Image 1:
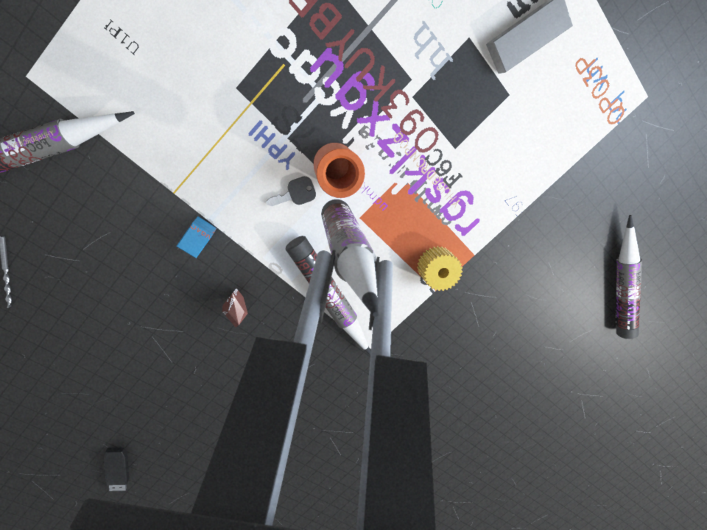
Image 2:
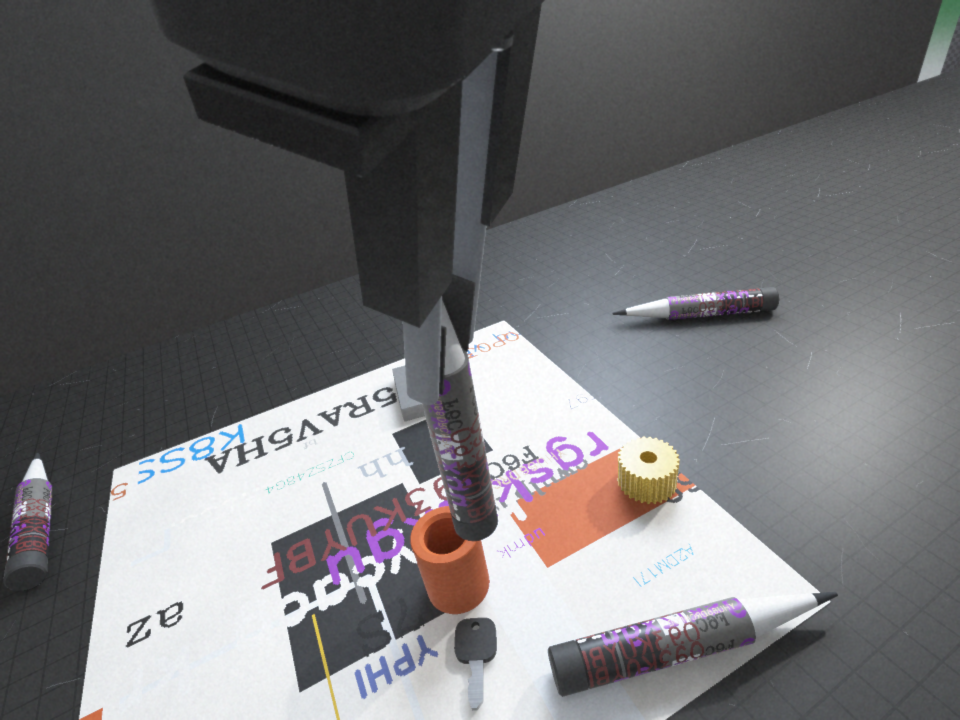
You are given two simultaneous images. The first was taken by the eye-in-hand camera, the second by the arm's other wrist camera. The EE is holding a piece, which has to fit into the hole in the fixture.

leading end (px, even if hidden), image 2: (476, 523)
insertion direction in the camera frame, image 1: [-0.15, -0.38, 0.91]

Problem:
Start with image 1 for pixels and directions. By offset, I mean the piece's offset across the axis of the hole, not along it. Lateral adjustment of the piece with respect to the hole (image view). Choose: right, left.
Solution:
Right

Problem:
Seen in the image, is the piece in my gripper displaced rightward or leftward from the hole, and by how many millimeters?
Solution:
Leftward, 5.8 mm

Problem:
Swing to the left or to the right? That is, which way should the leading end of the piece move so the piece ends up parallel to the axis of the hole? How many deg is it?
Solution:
0°
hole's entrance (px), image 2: (444, 533)
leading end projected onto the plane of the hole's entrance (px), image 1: (332, 205)
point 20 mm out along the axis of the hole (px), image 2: (436, 504)
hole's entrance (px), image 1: (341, 174)
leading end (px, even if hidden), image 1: (335, 213)
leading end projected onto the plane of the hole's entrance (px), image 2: (482, 552)

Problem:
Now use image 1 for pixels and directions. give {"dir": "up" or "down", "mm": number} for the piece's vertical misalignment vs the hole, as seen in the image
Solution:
{"dir": "down", "mm": 20.8}
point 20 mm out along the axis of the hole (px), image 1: (344, 179)
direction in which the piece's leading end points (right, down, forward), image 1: [-0.15, -0.38, 0.91]
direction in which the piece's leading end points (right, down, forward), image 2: [0.13, 0.81, 0.58]
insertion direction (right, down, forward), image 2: [0.13, 0.81, 0.58]

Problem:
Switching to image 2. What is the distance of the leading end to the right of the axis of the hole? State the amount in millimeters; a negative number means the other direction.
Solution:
14.6

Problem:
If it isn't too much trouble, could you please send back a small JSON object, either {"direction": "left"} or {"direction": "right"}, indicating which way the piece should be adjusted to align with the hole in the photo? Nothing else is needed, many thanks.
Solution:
{"direction": "left"}
